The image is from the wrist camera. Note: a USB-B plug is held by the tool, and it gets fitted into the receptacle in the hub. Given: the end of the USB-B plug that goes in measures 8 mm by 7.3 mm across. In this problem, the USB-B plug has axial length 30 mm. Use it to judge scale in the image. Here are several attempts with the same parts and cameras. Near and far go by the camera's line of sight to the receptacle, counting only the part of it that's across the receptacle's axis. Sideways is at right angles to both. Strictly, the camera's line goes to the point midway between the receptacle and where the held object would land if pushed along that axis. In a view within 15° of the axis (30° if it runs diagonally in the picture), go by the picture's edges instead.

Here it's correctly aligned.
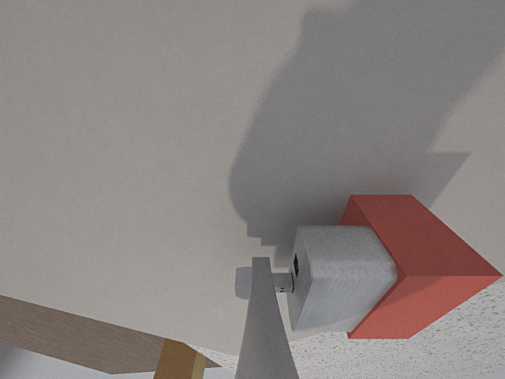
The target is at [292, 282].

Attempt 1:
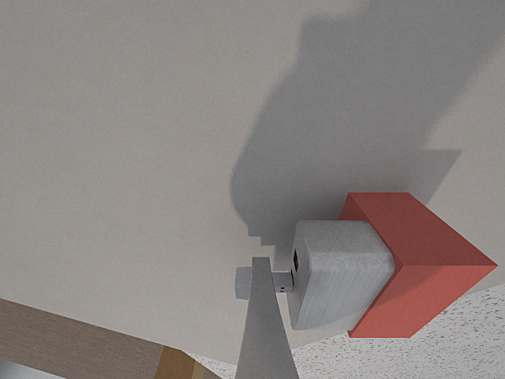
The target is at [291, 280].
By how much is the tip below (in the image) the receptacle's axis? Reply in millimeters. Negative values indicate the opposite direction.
1.4

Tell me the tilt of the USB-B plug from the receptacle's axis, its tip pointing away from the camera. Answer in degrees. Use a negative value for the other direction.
0
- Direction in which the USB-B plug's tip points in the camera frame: [1.00, 0.00, 0.00]

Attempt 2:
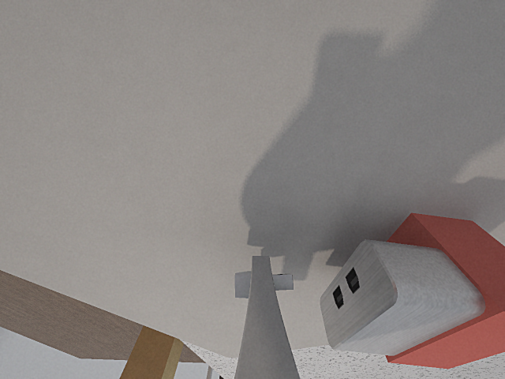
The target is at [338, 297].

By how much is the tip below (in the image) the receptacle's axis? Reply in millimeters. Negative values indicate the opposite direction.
-5.1

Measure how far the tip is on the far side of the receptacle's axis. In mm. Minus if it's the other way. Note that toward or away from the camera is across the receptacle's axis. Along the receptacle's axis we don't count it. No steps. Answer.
4.1

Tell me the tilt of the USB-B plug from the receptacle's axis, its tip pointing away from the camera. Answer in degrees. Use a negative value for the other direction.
-8
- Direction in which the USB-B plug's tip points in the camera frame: [1.00, -0.06, -0.02]

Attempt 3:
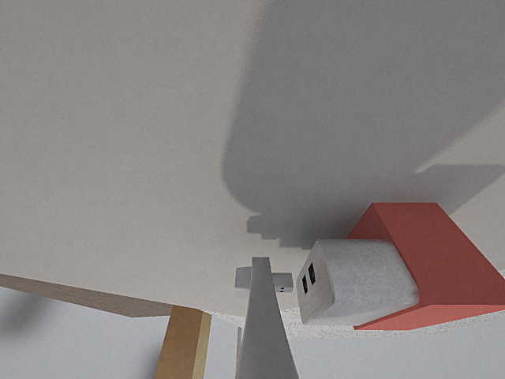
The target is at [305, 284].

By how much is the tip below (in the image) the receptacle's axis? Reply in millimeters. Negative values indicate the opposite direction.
-0.8

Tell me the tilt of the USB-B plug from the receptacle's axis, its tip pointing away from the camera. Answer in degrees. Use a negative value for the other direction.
0
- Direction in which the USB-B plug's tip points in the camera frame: [1.00, 0.00, 0.00]

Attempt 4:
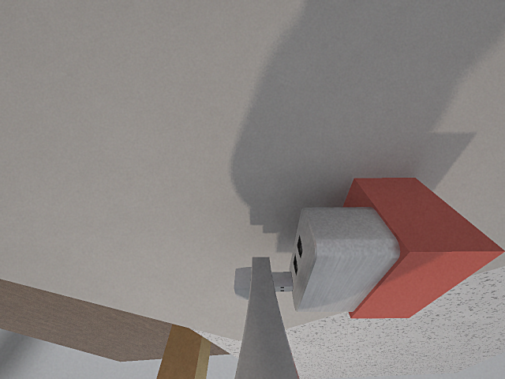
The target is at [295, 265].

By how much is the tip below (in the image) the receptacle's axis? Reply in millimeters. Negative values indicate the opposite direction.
8.3

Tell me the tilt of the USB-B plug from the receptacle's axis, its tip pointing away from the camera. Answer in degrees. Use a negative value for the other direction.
-3
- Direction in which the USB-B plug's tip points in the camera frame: [1.00, -0.05, -0.04]

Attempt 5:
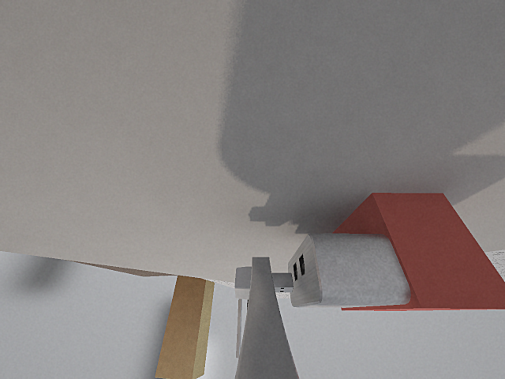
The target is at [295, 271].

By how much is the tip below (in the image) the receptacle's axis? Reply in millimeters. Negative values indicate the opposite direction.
5.7

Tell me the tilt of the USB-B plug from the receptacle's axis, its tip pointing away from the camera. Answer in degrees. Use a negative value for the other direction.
0
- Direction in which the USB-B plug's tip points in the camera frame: [1.00, 0.01, 0.00]

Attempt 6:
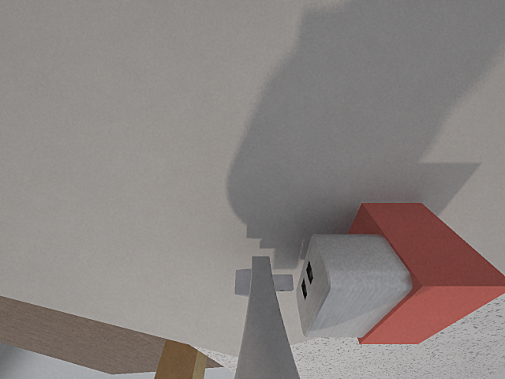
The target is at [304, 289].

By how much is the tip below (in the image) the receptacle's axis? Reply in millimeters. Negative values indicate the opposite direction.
-3.1

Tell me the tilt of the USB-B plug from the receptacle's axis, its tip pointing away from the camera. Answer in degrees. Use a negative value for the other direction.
0
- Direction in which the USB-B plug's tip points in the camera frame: [1.00, 0.00, 0.00]

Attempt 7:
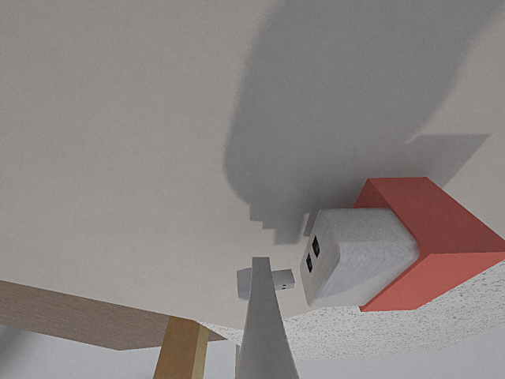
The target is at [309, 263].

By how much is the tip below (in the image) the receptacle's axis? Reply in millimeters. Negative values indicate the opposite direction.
7.6

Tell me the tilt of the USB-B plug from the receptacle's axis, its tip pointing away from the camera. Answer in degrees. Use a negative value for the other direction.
2
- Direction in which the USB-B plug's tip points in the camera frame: [0.99, -0.08, 0.10]
